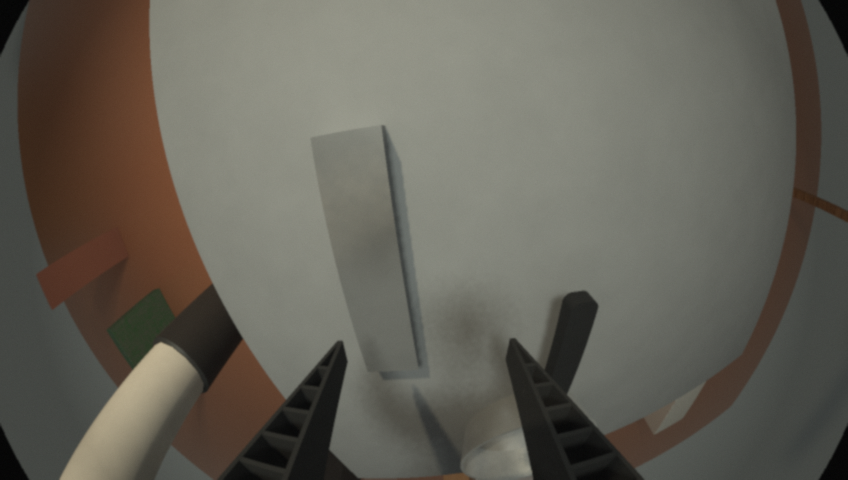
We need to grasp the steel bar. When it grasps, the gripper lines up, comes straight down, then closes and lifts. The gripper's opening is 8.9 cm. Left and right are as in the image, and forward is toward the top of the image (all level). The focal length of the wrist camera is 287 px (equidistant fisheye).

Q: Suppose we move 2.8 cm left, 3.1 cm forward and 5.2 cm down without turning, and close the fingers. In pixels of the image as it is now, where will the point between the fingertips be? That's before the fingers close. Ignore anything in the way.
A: [382, 260]

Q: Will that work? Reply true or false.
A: true
